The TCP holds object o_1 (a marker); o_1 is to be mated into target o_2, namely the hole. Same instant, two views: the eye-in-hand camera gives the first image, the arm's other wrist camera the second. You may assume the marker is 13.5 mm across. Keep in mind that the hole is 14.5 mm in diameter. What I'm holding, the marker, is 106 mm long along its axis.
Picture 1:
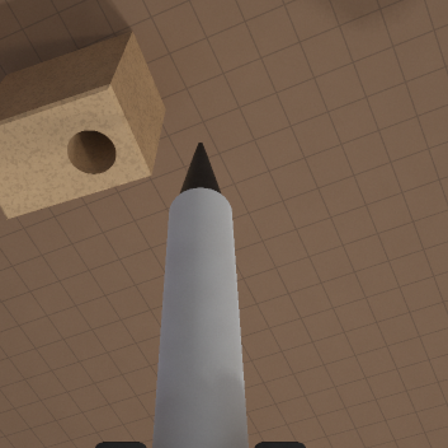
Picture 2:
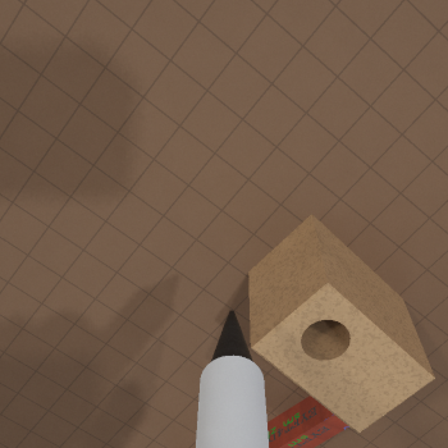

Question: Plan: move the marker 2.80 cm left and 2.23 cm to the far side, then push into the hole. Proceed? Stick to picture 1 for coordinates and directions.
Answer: Not yet. Swing the marker's rear end 3 degrees left, pivoting on its leading end. Then make that move, and guide it straight in.

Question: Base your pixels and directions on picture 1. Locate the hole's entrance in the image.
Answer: (91, 152)

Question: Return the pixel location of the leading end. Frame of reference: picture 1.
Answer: (200, 144)

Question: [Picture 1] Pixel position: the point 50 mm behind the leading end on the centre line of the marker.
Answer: (200, 274)

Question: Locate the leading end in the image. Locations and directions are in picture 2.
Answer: (231, 312)

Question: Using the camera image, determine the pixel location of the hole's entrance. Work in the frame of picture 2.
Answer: (325, 340)

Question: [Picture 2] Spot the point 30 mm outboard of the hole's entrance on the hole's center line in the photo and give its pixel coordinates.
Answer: (338, 405)

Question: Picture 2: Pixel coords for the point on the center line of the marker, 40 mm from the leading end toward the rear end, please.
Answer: (232, 409)

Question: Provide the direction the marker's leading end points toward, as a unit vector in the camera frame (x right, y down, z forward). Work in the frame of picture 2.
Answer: [0.00, -0.48, 0.88]

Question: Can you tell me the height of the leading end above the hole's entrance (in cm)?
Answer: 2.17 cm

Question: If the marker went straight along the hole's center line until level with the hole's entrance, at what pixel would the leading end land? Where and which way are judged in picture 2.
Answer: (232, 271)

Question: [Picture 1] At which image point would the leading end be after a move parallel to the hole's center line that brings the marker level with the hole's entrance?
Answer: (203, 109)
